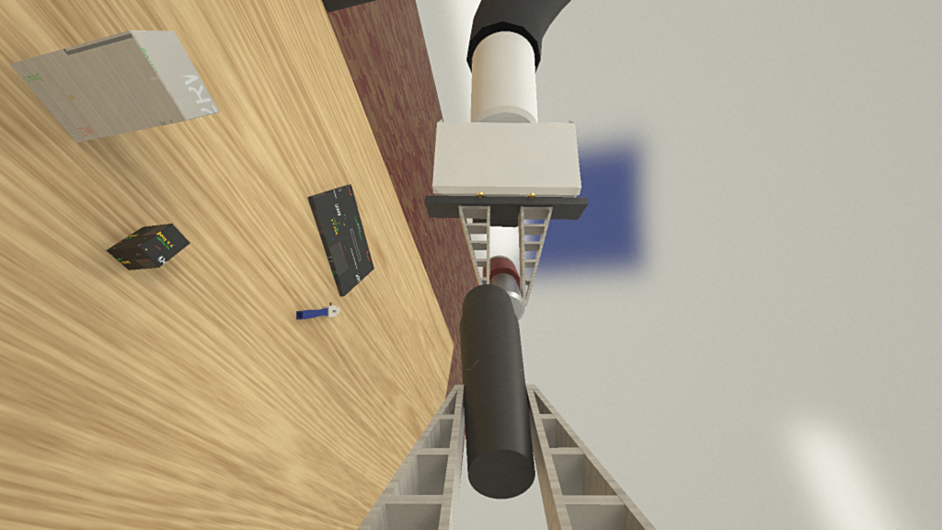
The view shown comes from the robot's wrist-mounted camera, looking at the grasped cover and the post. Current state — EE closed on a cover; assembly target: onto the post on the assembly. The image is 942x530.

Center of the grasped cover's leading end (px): (487, 306)
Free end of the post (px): (507, 309)
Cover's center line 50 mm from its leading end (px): (492, 369)
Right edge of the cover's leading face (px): (512, 303)
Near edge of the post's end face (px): (505, 295)
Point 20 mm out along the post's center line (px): (510, 323)
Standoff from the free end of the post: 24.9 mm
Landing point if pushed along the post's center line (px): (486, 291)
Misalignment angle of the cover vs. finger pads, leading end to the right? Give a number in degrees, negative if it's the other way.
-1
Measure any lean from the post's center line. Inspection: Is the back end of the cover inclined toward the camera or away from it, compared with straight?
The back end is inclined 5° away from the camera.
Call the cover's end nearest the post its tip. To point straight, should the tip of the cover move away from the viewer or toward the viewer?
away
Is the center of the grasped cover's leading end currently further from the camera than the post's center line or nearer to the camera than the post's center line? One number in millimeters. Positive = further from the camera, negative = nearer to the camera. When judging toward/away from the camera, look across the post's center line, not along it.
-12.9
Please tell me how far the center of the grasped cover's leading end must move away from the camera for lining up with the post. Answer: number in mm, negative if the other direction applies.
12.9
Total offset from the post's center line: 16.7 mm
